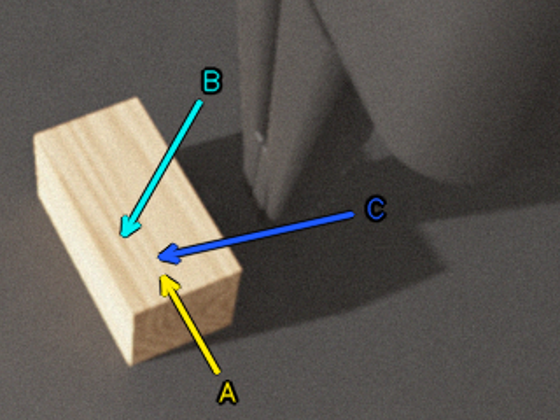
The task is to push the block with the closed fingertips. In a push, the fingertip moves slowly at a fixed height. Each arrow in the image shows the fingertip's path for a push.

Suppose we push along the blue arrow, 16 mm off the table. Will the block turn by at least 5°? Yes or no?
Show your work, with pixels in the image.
The push goes from [351, 214] to [161, 256].
In the image, it goes mostly left.
The center of mass is at [133, 230]. Projected to the push's height, it's at [133, 222].
The push's line passes below the center of mass.
Pushing left, below the center of mass, turns it clockwise.
Answer: Yes
